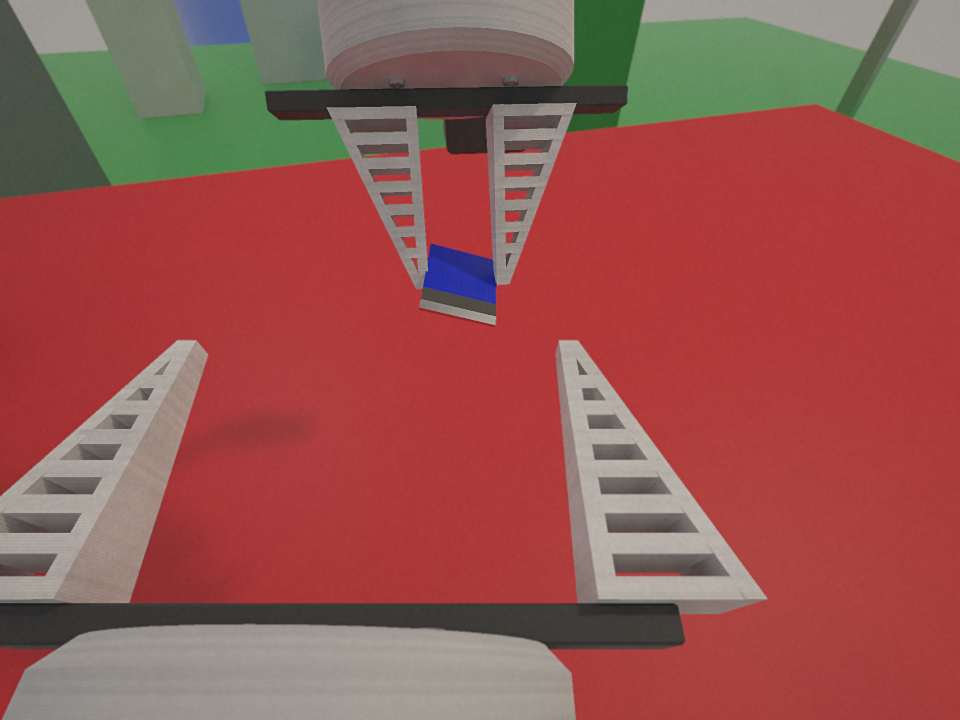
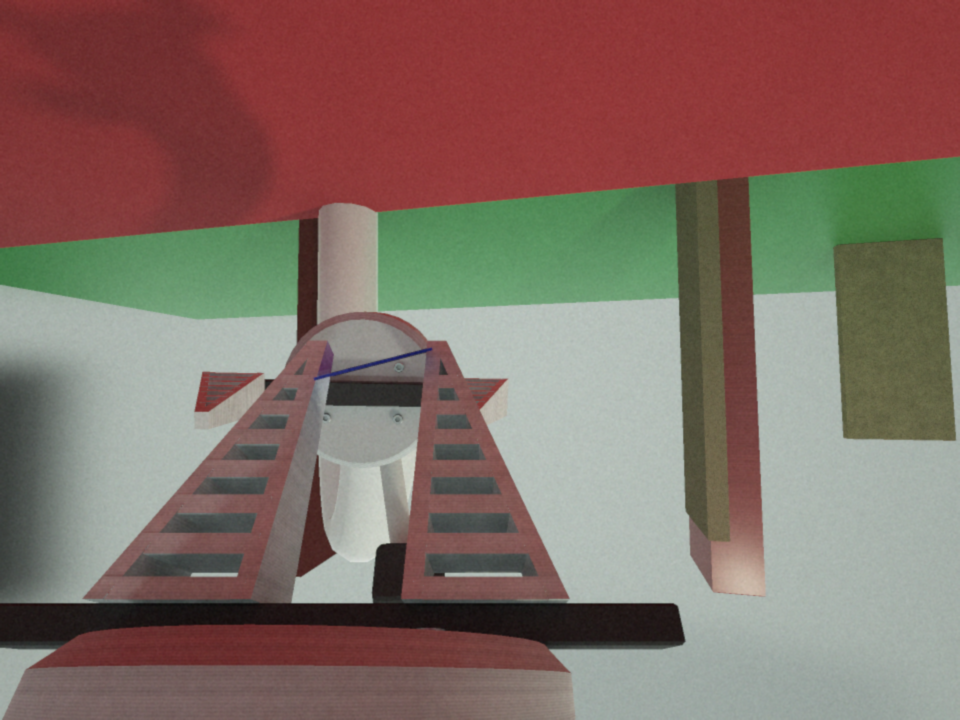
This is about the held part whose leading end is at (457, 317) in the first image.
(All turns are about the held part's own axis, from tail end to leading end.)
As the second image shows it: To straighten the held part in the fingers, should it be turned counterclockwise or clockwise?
Clockwise
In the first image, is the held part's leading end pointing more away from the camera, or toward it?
Toward
